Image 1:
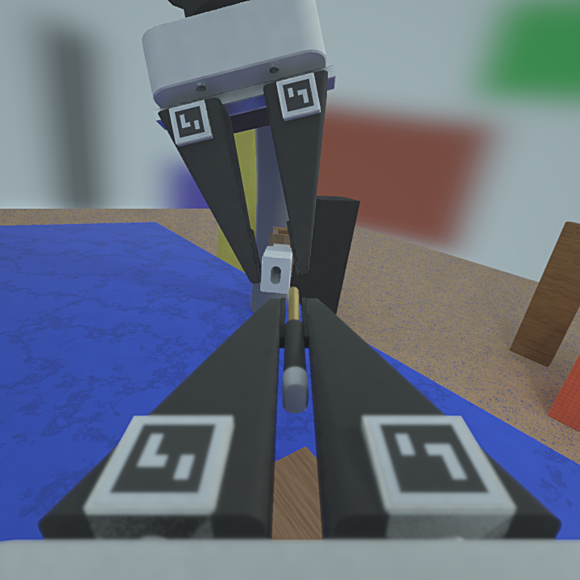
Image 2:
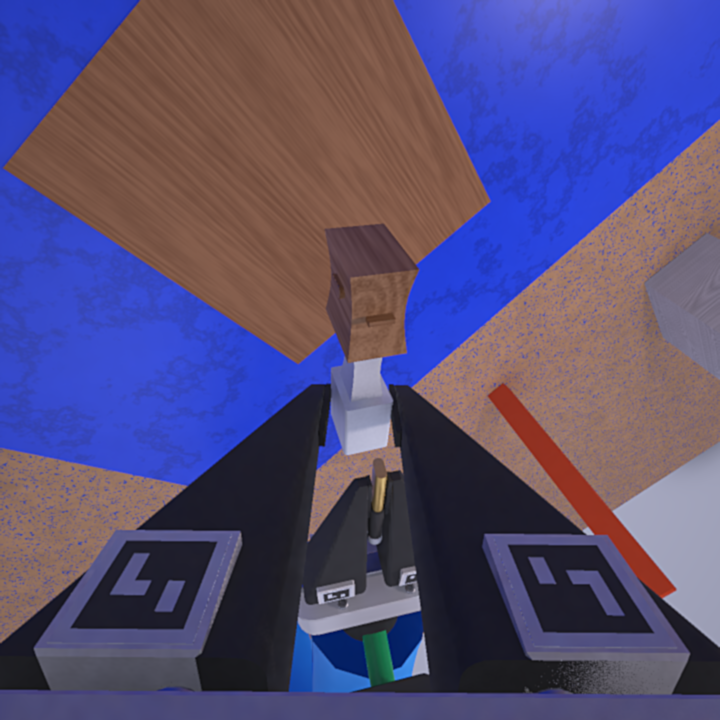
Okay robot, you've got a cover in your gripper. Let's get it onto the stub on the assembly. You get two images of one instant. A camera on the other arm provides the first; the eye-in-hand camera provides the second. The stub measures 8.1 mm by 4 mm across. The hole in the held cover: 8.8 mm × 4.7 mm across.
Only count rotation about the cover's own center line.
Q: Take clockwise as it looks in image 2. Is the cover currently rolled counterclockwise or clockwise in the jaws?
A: counterclockwise
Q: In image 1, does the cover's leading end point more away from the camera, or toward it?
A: toward
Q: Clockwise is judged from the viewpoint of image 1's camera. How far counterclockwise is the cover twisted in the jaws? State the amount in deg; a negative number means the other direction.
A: -17
